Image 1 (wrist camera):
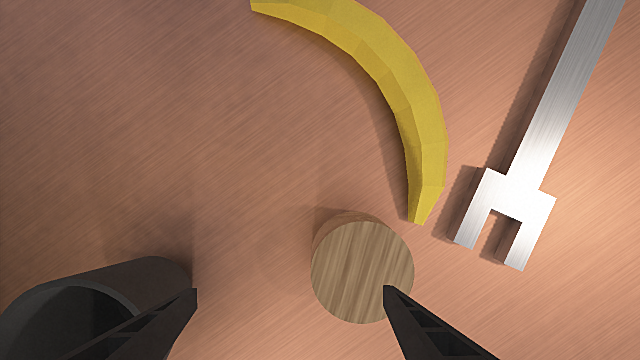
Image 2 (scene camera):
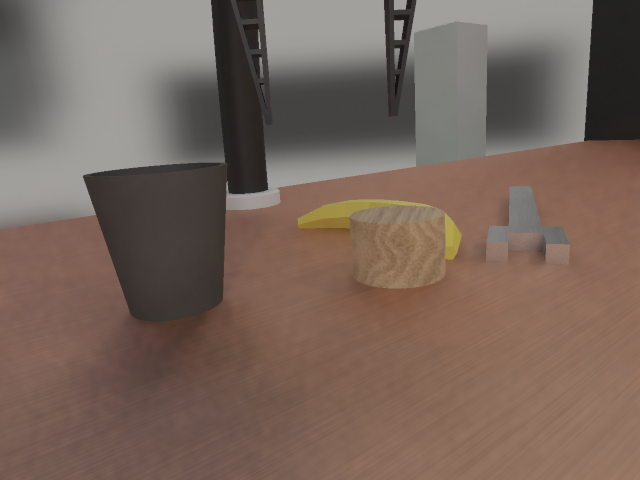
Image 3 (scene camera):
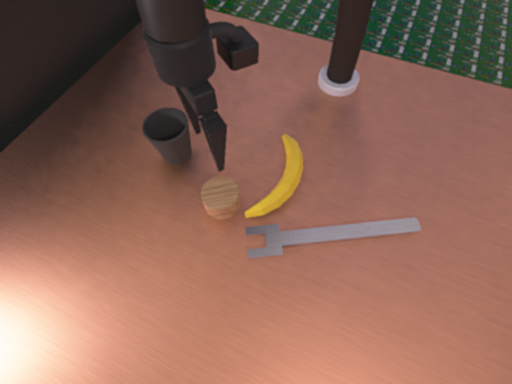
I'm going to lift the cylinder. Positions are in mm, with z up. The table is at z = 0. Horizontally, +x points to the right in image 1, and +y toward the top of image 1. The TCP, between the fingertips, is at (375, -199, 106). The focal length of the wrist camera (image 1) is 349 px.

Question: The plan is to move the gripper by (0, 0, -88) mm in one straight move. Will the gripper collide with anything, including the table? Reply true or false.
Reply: true
